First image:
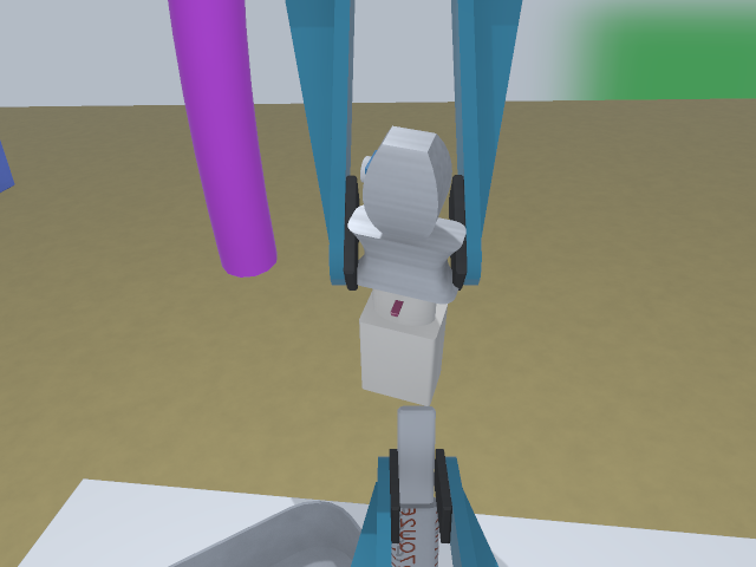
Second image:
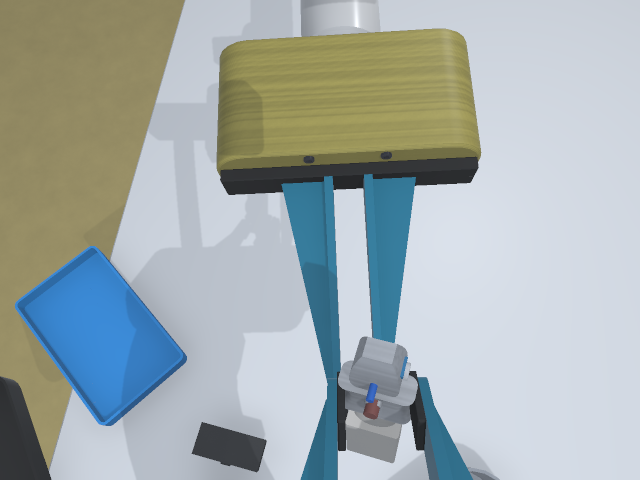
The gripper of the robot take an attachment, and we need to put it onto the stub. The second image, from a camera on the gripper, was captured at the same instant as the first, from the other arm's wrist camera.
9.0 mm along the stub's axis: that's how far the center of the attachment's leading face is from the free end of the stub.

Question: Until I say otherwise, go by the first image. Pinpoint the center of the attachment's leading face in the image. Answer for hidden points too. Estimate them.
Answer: [401, 379]

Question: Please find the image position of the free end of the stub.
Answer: [416, 408]

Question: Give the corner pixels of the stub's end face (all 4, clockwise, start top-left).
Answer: [400, 406], [432, 406], [433, 410], [400, 410]

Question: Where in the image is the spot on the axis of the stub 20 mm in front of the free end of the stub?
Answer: [417, 333]

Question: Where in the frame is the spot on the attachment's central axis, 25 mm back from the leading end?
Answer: [403, 311]

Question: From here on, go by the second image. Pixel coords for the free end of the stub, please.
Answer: [362, 444]

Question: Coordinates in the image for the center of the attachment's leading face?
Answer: [373, 440]

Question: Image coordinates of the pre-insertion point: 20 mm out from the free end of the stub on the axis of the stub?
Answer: [363, 458]

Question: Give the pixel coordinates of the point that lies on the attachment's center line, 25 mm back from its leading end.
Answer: [375, 414]

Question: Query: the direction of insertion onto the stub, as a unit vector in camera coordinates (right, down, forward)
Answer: [0.05, 0.13, 0.99]

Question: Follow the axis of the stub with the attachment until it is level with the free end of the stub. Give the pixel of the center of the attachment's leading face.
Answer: [372, 435]

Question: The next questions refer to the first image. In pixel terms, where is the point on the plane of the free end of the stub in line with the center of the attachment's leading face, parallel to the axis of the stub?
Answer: [401, 413]

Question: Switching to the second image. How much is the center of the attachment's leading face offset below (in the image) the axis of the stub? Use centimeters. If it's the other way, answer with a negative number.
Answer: -0.33

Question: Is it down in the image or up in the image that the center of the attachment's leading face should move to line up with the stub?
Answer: Down

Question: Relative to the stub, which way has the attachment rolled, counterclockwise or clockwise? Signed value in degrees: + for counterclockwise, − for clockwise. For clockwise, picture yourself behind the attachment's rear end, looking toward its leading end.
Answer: -18.2

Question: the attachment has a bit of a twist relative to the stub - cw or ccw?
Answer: cw

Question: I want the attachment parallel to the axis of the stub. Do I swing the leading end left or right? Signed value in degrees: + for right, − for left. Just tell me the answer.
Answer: -0.8

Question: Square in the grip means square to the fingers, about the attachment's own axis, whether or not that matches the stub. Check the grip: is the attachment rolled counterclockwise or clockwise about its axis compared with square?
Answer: Clockwise

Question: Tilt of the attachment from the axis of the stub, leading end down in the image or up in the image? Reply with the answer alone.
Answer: Down

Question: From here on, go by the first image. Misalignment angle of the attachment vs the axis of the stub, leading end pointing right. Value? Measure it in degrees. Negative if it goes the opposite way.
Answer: -1.1

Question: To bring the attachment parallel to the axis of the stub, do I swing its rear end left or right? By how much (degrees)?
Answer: Left, 1.1 deg
